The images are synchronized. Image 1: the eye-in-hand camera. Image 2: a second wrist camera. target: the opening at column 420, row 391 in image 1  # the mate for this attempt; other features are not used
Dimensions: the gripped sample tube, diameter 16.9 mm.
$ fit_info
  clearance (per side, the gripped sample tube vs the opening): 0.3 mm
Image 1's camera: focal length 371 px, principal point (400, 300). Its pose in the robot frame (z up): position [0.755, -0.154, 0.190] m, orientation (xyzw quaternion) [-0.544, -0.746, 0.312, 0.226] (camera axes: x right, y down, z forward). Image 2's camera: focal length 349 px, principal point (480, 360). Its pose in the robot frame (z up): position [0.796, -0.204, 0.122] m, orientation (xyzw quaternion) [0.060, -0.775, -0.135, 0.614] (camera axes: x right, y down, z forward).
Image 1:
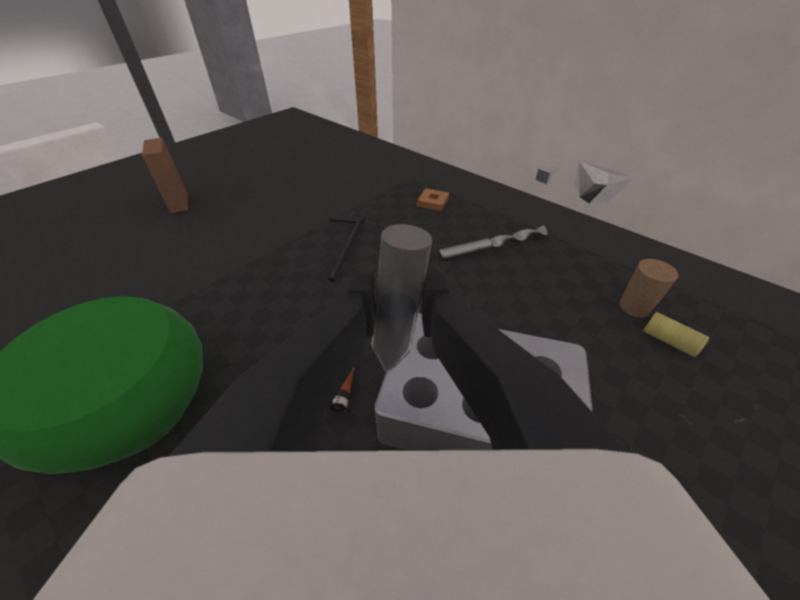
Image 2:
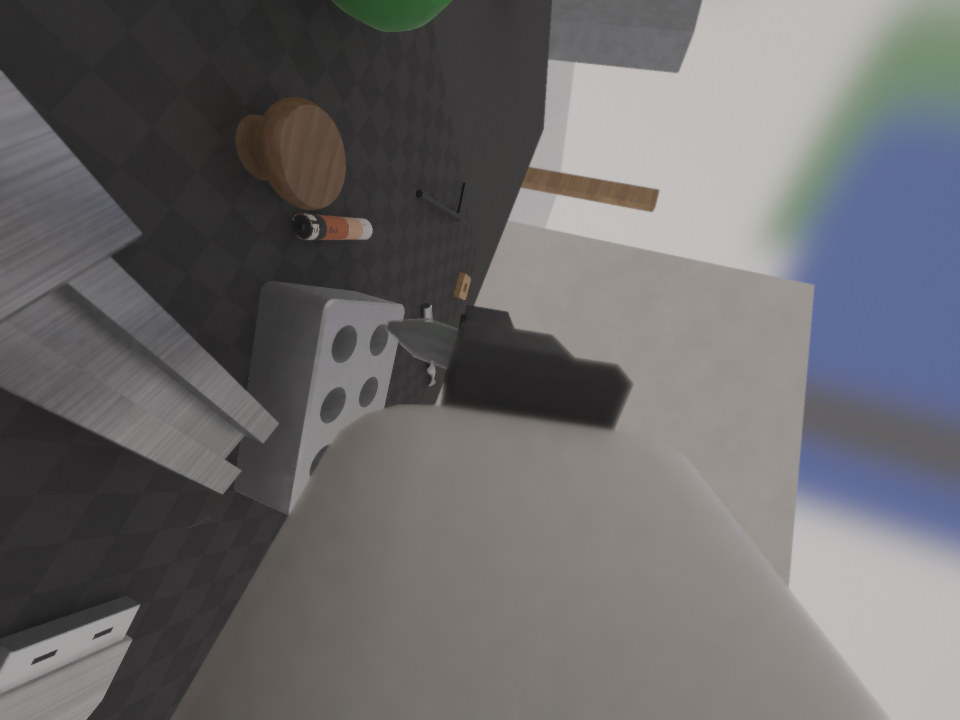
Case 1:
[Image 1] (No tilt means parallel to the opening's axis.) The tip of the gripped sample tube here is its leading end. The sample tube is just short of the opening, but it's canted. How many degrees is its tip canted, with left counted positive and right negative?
+6°

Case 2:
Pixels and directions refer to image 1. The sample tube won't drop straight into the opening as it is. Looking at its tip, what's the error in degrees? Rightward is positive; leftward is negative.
-6°

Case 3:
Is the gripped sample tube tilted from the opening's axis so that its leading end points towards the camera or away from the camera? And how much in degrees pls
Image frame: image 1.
6° towards

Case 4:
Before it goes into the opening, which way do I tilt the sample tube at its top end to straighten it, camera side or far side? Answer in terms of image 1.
Camera side

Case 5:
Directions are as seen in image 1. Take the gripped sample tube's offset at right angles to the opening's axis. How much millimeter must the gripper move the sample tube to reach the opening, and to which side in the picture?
15.0 mm to the right

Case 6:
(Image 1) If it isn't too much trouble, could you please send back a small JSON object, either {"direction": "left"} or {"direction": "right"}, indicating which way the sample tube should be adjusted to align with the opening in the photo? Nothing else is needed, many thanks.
{"direction": "right"}

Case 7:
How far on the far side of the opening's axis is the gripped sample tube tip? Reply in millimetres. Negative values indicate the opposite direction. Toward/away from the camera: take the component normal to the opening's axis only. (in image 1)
-0.9

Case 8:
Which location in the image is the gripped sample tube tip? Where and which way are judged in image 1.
(388, 368)

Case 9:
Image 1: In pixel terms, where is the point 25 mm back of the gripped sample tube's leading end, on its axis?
(394, 327)

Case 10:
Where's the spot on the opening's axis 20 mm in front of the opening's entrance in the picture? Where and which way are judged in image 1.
(422, 368)

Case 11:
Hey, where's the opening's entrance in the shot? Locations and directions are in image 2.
(344, 344)

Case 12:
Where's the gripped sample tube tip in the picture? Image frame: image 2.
(387, 325)

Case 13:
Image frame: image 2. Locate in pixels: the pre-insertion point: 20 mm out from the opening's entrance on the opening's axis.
(384, 357)

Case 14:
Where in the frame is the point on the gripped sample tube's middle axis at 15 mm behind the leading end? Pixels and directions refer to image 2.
(421, 337)

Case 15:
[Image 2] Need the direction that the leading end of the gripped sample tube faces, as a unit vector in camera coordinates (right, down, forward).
[-0.94, -0.34, 0.07]

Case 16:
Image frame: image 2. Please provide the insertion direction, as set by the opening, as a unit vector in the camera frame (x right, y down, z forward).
[-0.94, -0.28, 0.21]

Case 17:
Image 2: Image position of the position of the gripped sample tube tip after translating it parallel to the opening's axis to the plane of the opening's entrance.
(344, 312)

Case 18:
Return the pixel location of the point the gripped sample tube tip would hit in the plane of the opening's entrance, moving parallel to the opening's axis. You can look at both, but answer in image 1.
(389, 393)

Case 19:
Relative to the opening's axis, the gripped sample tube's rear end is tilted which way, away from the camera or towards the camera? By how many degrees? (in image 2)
8° away

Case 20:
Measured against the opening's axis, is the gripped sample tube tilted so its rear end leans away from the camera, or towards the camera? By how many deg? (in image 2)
8° away
